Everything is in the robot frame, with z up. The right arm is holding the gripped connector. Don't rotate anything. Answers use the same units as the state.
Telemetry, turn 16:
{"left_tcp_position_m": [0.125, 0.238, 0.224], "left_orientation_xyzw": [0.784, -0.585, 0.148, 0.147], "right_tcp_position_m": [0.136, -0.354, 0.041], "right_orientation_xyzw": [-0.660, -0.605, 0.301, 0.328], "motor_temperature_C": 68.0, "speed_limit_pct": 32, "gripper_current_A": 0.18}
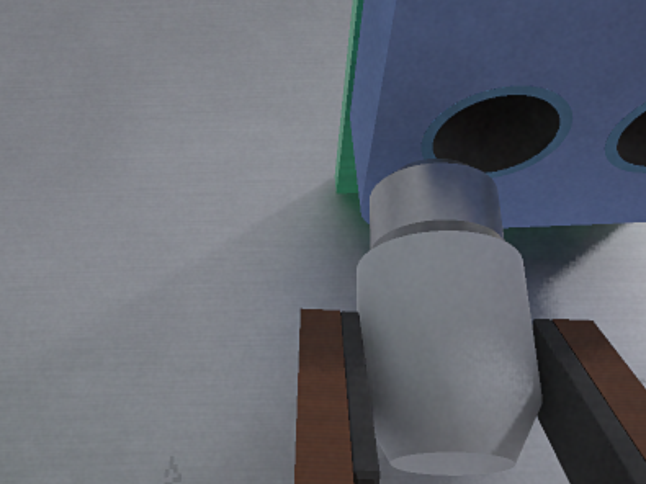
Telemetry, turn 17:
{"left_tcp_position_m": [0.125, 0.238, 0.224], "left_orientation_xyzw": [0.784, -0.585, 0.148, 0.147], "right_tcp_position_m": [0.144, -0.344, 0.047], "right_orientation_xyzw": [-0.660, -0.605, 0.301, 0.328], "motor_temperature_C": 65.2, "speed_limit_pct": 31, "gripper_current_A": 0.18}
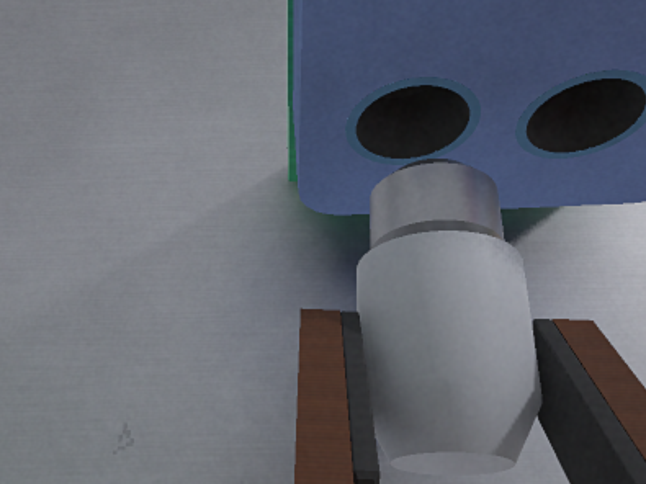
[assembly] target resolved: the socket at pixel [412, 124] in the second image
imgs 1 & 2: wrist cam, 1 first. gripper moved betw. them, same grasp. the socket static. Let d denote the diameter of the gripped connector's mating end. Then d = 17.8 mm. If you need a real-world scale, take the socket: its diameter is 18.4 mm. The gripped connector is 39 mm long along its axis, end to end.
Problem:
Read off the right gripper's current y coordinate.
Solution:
-0.344
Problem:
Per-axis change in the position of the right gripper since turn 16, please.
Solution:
[0.008, 0.010, 0.006]
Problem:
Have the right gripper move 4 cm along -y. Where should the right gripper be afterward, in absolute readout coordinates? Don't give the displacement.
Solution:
[0.144, -0.384, 0.047]
